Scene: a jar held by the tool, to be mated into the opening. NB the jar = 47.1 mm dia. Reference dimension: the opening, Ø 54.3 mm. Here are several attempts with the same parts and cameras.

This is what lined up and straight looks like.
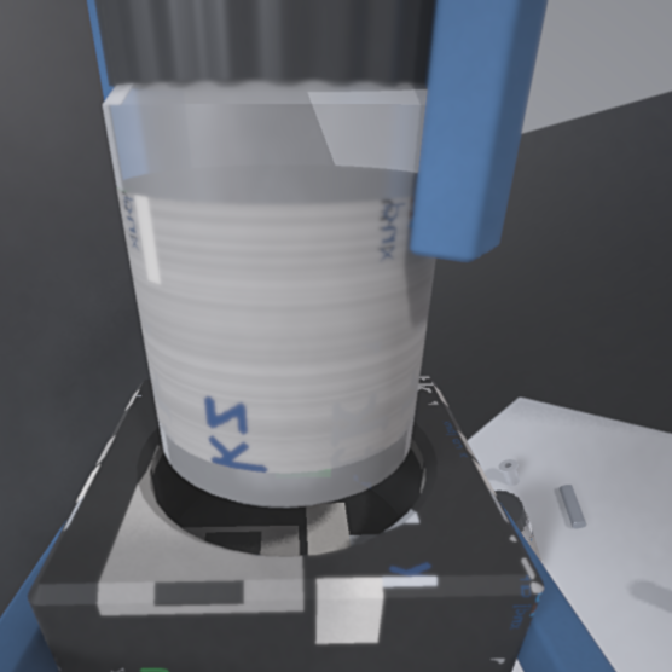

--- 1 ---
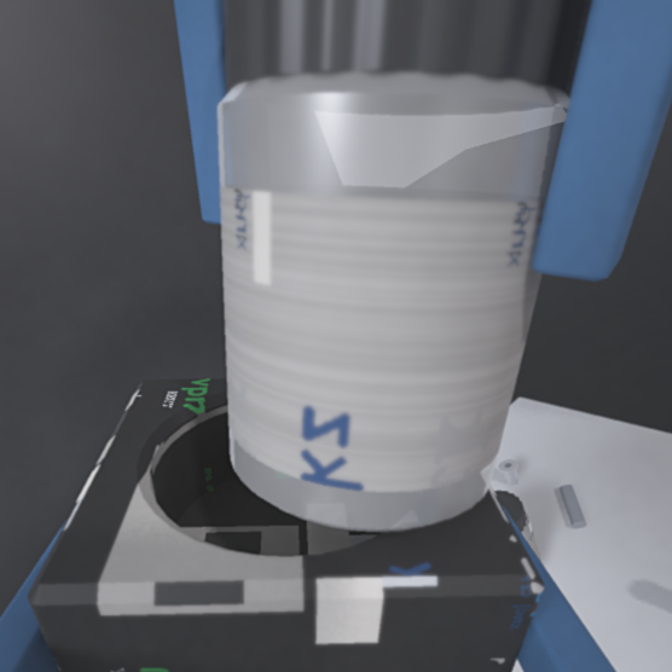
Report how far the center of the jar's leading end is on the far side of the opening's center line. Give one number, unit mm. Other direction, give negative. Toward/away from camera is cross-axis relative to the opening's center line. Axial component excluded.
-5.8
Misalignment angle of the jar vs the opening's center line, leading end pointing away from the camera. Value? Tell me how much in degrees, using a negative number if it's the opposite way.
-5
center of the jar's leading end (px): (357,458)
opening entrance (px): (287,448)
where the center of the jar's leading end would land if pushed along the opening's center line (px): (357,467)

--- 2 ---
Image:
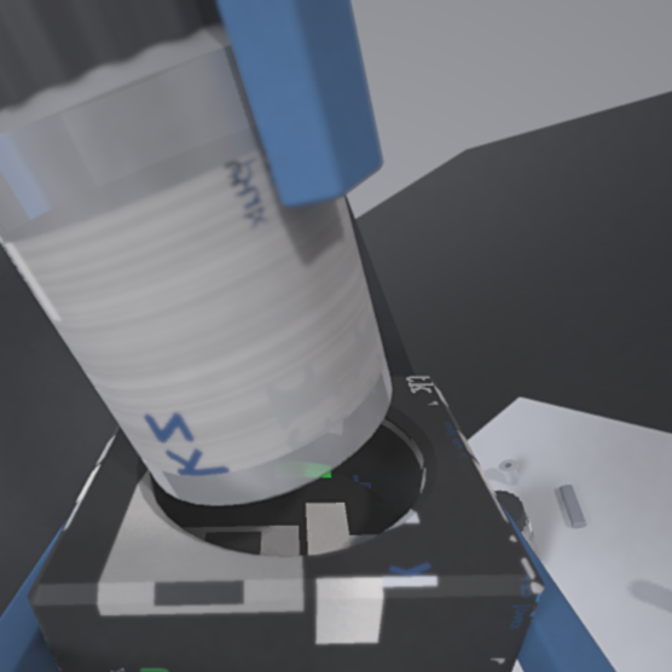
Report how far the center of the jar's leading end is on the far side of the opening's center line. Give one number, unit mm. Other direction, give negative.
-0.8
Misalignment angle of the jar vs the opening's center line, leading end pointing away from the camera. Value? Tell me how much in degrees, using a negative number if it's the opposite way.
+3
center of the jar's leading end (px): (271,421)
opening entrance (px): (287,448)
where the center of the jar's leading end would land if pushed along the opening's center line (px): (272,451)

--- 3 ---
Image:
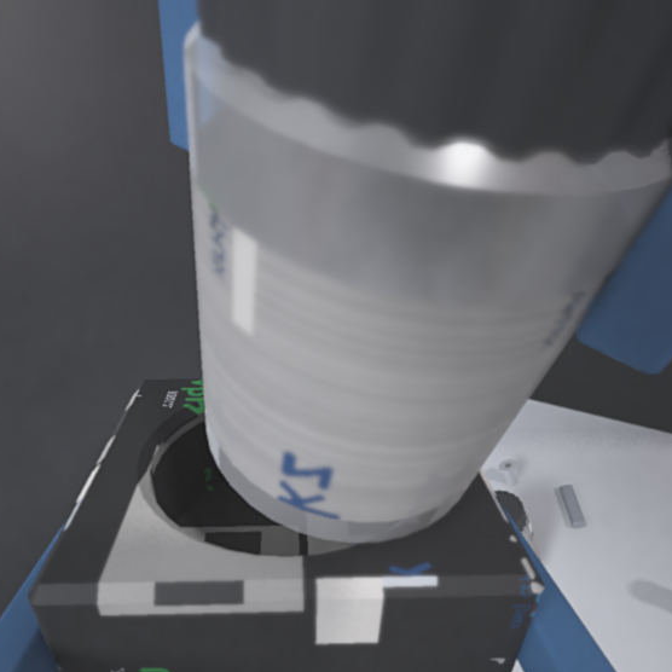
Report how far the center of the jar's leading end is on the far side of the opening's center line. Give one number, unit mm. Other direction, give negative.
-6.5
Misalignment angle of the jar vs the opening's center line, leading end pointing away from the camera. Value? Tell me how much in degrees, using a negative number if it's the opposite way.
+19
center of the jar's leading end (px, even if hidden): (340,426)
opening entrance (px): (287,448)
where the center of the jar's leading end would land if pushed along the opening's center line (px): (338,468)

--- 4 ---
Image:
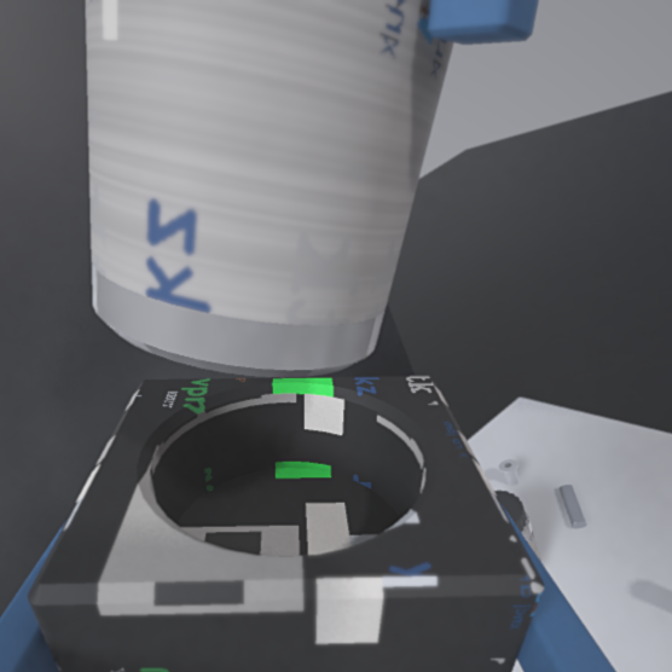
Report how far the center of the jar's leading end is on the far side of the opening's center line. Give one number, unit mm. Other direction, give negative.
+1.2
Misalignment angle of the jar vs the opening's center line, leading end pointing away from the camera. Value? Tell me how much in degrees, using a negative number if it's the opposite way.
-3
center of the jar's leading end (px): (240,325)
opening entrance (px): (287,448)
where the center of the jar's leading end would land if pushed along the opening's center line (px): (248,447)
